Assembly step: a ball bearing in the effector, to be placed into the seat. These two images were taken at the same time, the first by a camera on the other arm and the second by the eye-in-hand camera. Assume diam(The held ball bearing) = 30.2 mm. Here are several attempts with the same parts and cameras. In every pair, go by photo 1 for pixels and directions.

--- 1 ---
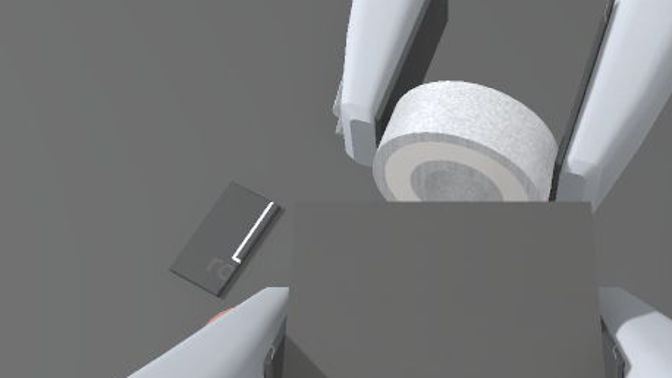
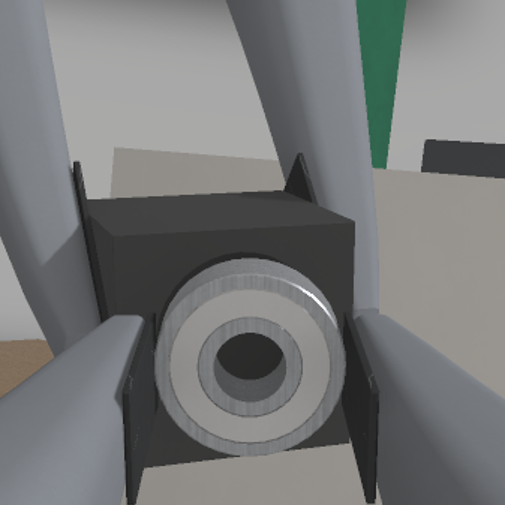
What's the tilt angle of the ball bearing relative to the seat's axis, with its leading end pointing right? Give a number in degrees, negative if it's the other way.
-17
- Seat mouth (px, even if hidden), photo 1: x=441, y=269
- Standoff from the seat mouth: 13.9 mm

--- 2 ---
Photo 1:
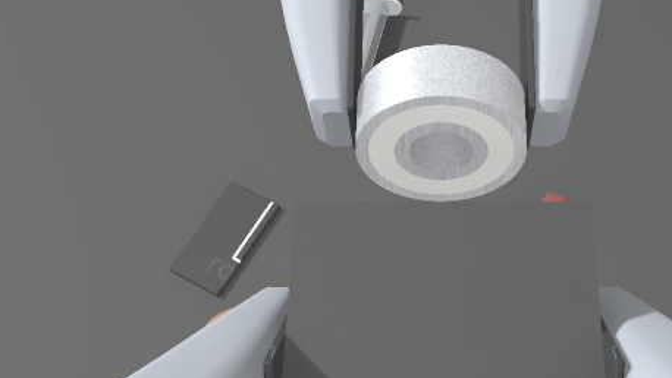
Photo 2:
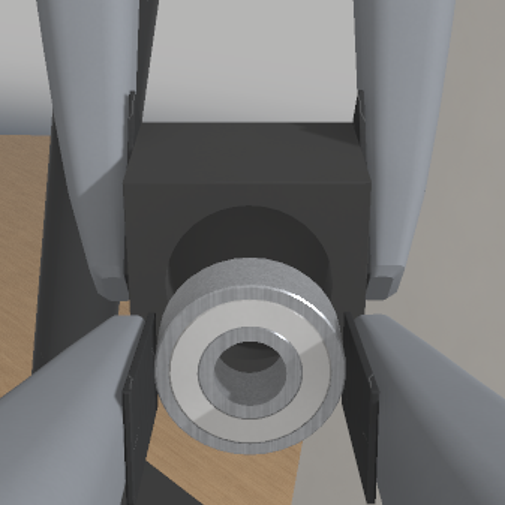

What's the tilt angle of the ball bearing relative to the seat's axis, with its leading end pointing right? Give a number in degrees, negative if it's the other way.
0
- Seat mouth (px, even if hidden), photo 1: x=441, y=269
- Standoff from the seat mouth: 24.0 mm
